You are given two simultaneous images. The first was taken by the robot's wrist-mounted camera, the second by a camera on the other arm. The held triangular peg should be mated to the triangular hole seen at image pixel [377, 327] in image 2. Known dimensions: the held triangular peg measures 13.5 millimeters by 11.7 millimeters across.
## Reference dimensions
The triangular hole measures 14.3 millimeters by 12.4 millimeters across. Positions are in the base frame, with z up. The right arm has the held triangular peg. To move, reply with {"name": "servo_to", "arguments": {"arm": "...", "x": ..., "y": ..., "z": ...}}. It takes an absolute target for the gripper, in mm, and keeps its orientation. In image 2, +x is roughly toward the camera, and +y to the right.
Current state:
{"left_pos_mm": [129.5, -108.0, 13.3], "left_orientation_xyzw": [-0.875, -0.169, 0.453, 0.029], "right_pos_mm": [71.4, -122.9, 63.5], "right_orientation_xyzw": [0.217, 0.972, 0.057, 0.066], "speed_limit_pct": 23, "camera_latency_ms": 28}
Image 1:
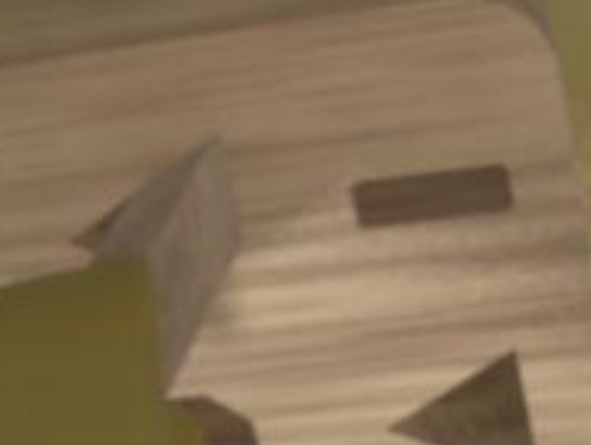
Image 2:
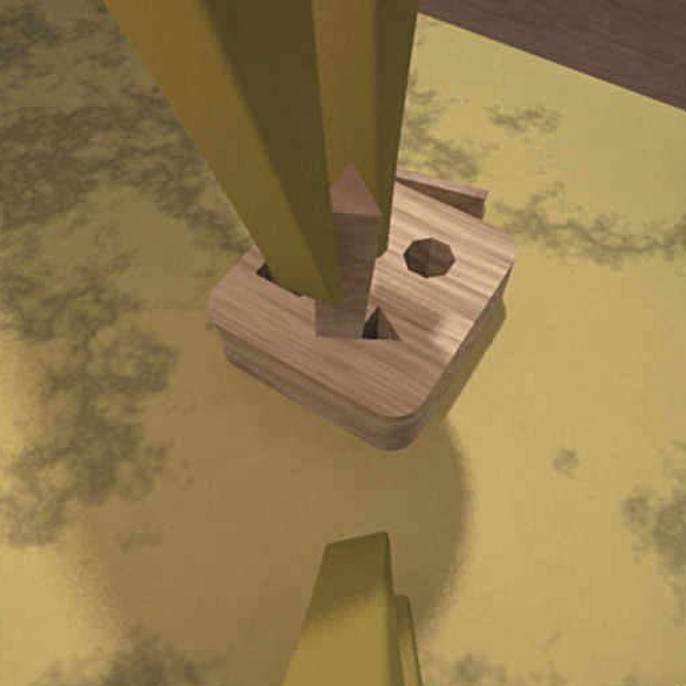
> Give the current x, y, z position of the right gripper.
[71.4, -122.9, 63.5]
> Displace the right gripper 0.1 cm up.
{"name": "servo_to", "arguments": {"arm": "right", "x": 71.4, "y": -122.9, "z": 64.5}}
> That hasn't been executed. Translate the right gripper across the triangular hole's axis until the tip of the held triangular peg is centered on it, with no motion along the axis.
{"name": "servo_to", "arguments": {"arm": "right", "x": 69.7, "y": -111.6, "z": 63.5}}
